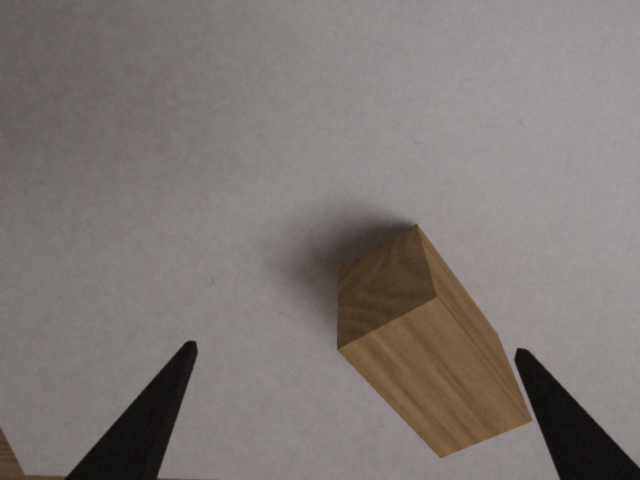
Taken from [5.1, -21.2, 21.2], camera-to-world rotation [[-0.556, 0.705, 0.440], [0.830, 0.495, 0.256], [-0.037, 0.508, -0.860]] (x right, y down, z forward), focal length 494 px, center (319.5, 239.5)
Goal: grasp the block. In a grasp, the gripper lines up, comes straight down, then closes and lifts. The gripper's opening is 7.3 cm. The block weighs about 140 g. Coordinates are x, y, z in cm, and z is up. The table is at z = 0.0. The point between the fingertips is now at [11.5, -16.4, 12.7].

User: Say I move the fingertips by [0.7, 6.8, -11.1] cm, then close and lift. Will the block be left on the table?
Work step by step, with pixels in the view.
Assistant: Open fingertips: [381, 254] and [539, 256]
Their height above the table: 1.6 cm
Way in: clear.
The fingers overlap it by 4.3 cm from their tips.
They meet a corner or a slope.
That's too steep for friction to hold.
Answer: Yes

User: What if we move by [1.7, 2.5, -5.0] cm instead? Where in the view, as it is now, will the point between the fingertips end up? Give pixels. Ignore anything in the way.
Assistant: [382, 309]

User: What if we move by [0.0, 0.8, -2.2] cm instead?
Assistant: [375, 305]

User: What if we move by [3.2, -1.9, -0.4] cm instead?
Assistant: [220, 380]

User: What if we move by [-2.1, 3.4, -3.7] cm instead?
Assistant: [487, 269]

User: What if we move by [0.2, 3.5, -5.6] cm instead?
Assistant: [428, 286]

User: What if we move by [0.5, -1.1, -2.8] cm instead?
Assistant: [311, 272]
